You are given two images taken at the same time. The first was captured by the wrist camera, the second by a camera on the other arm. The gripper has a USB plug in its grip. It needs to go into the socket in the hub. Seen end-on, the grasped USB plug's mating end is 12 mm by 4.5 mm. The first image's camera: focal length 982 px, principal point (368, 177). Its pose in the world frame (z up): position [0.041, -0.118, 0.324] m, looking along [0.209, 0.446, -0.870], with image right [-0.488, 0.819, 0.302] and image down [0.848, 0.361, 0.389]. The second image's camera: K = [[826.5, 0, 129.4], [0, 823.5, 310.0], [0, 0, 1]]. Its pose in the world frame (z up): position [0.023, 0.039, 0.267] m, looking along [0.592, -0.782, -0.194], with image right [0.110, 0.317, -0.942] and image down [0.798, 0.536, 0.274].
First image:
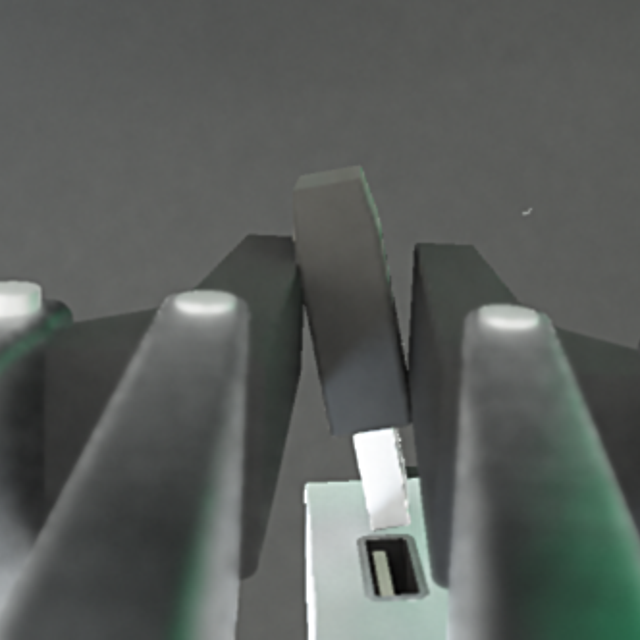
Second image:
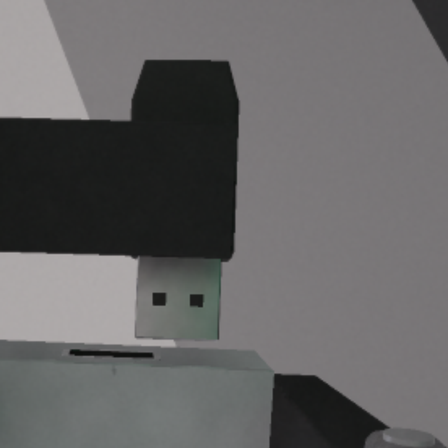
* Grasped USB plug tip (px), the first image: (390, 504)
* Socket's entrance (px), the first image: (391, 565)
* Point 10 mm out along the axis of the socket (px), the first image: (390, 478)
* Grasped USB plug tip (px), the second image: (176, 340)
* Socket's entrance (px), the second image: (111, 354)
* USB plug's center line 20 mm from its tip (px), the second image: (181, 203)
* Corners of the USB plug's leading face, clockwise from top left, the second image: (134, 338), (218, 341), (217, 341), (136, 338)
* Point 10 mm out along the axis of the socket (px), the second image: (114, 286)
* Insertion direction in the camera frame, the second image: [-0.04, 0.99, 0.13]
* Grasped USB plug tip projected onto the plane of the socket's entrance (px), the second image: (175, 358)
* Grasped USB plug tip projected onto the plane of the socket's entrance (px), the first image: (390, 525)
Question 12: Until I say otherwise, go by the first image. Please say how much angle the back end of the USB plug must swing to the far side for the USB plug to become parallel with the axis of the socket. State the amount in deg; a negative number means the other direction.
+1
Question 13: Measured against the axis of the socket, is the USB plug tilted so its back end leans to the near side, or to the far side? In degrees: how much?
1° to the near side
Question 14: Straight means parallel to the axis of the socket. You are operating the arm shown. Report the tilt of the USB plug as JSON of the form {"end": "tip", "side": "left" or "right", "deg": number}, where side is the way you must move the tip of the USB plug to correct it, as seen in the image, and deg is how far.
{"end": "tip", "side": "left", "deg": 10}
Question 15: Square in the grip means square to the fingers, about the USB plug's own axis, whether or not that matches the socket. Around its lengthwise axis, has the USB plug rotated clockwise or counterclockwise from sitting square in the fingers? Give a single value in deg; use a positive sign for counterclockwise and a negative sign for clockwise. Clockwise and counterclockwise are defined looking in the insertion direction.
0
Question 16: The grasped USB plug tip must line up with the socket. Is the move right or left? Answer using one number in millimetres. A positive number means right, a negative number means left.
0.0
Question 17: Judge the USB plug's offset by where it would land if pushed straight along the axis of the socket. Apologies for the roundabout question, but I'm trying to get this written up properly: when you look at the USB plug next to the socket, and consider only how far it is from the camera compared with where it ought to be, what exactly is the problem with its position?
It's too far from the camera
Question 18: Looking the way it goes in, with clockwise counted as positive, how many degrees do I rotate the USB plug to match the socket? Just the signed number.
-5
